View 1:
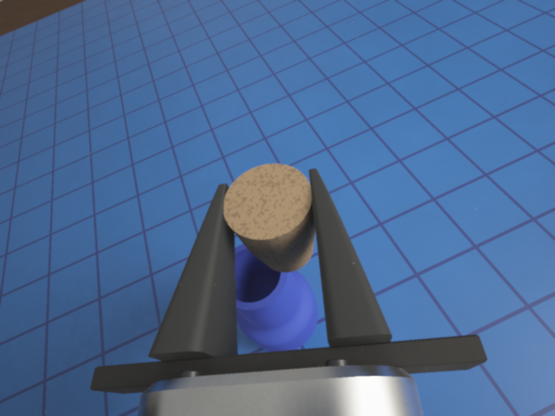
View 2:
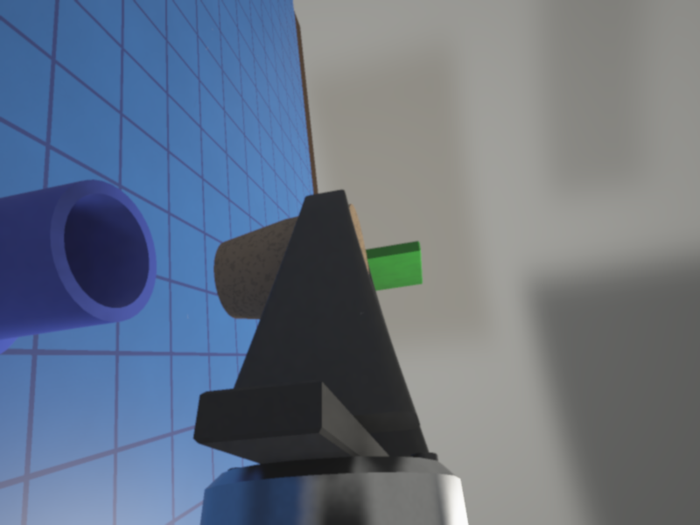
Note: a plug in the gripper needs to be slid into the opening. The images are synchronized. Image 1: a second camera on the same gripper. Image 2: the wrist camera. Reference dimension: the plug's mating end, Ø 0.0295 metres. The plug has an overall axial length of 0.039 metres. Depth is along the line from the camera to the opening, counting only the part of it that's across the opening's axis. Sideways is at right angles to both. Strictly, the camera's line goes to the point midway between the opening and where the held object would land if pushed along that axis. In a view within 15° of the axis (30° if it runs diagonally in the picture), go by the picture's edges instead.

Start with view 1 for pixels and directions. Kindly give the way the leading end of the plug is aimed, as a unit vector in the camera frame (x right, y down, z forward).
[0.21, 0.53, 0.82]
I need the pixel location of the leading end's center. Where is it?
(287, 247)
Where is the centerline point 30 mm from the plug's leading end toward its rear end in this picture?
(272, 211)
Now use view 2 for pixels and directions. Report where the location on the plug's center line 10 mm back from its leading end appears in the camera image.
(265, 274)
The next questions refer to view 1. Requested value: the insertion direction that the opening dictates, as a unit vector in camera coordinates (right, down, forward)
[0.21, 0.53, 0.82]
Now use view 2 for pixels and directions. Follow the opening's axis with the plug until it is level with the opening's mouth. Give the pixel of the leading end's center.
(162, 291)
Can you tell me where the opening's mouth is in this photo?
(112, 250)
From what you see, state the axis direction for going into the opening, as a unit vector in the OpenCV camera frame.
[-0.98, 0.16, 0.14]
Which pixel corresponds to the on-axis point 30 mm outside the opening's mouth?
(220, 231)
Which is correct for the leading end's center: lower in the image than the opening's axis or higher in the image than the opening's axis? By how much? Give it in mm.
lower, 13.4 mm
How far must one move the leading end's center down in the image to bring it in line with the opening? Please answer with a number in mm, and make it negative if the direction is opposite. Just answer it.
-13.4
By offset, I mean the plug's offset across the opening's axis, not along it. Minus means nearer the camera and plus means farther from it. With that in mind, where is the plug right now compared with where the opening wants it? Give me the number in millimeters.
+17.9 mm
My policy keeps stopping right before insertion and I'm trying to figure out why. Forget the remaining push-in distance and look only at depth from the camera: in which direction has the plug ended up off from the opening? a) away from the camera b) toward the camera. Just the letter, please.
a
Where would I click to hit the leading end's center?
(232, 279)
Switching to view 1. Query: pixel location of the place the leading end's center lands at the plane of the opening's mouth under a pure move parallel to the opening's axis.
(295, 267)
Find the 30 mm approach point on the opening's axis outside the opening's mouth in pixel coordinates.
(233, 247)
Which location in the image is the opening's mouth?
(252, 273)
